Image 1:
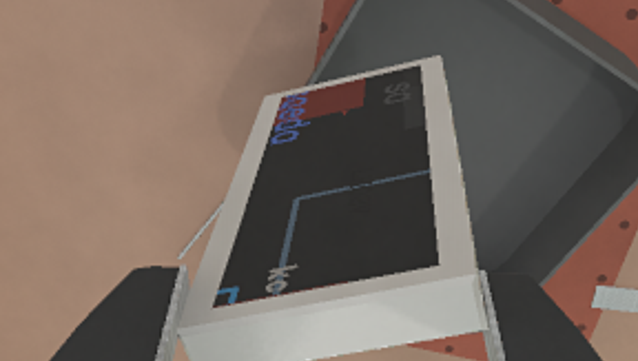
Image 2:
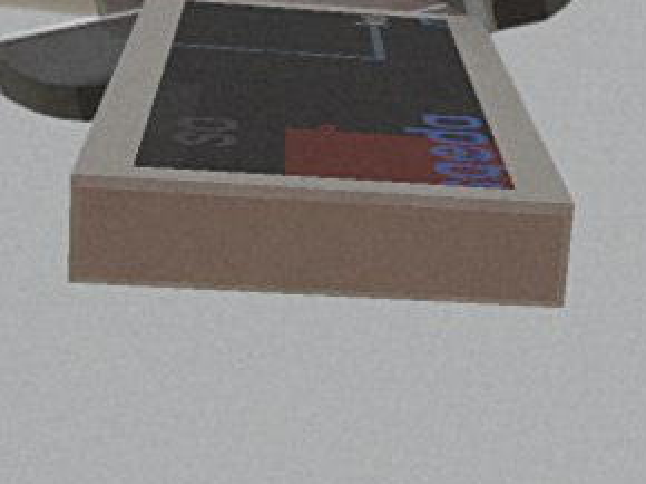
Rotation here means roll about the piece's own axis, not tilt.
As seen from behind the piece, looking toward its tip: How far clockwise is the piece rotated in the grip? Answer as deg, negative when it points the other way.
-16
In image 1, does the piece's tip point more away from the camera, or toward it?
away
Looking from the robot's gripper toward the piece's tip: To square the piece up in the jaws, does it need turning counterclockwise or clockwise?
clockwise
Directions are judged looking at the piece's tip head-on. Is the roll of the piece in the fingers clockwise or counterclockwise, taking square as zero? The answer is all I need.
clockwise
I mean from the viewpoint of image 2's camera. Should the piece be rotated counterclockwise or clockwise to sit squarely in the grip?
counterclockwise
